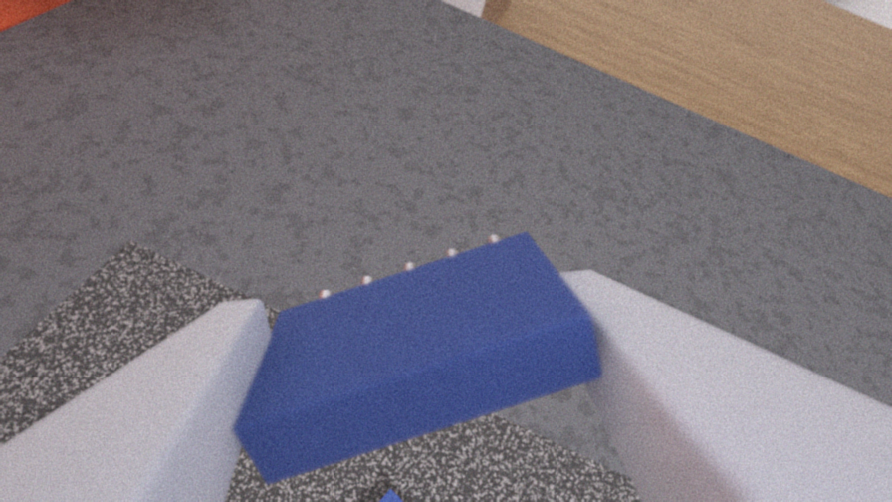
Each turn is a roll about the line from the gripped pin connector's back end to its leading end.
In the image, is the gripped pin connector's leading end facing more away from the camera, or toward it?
Away

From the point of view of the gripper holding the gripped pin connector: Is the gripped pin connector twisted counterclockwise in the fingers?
Yes
